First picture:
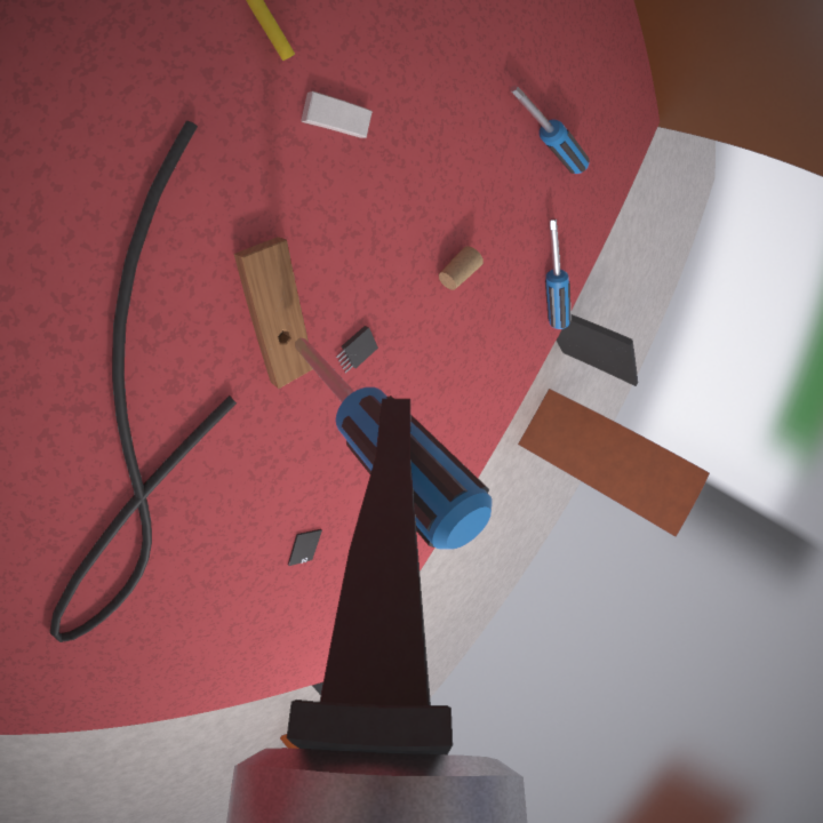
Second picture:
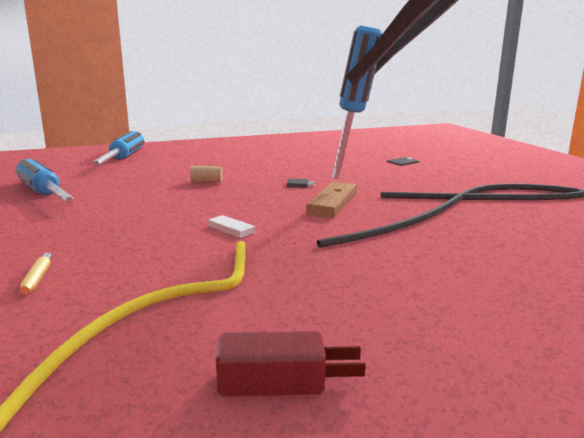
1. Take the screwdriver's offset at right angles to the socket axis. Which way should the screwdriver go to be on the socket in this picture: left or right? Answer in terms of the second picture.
right
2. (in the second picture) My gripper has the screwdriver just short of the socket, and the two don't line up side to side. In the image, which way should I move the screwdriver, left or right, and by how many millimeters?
Right, 2.4 mm
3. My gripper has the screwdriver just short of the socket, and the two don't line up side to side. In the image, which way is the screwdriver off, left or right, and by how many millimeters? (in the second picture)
Left, 2.4 mm
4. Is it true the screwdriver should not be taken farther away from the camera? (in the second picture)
Yes
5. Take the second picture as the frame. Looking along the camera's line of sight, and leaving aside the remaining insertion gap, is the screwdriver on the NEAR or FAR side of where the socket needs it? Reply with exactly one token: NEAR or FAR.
FAR
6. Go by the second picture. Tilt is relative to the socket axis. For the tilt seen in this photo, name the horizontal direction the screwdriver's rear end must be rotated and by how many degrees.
Left, 11°
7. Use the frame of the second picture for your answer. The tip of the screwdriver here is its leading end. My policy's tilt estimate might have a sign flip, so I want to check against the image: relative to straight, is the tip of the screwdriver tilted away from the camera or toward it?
The tip is tilted away from the camera.
